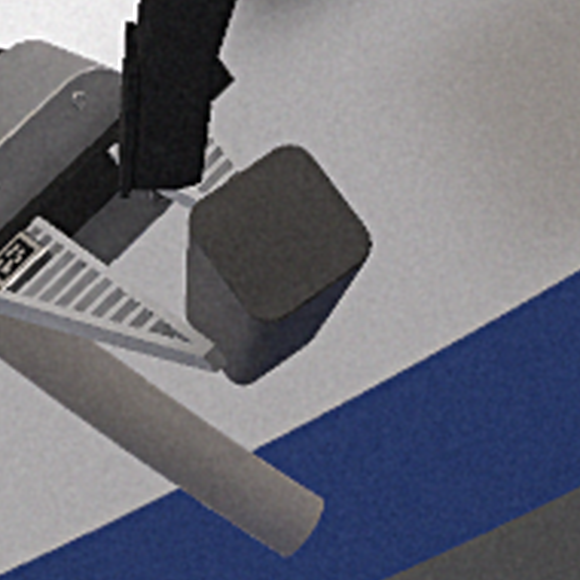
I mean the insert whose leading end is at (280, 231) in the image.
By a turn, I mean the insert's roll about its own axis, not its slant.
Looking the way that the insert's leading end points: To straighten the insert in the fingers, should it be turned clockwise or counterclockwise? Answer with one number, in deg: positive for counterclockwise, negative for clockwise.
-10
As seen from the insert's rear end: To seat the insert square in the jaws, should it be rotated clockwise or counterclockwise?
clockwise
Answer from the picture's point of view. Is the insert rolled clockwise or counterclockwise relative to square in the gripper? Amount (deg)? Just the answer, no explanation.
10° clockwise
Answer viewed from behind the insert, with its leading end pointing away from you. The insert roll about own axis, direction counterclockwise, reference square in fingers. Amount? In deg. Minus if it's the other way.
10
